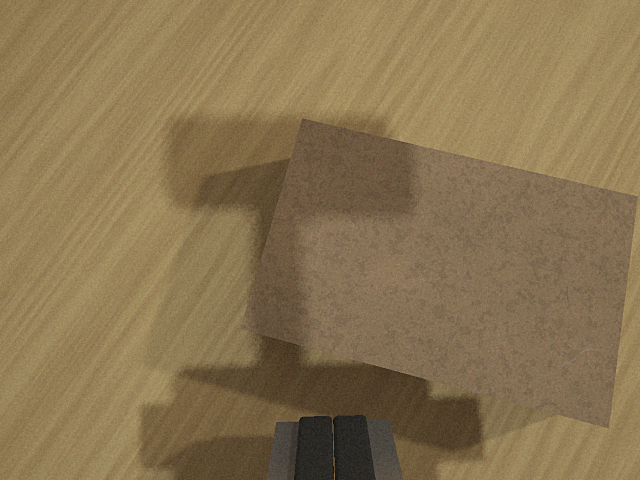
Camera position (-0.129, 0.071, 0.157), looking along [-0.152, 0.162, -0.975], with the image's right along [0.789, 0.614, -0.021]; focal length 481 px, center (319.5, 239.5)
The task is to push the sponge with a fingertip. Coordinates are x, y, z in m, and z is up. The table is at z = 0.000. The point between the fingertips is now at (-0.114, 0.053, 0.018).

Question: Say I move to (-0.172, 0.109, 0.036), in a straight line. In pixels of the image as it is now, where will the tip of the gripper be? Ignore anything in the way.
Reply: (290, 135)

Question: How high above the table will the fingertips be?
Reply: 0.036 m

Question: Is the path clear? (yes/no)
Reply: no

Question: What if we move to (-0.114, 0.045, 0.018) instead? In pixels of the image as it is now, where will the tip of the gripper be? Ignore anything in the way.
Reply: (313, 462)

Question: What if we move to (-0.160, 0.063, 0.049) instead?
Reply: (199, 288)

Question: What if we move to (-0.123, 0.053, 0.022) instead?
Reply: (307, 416)
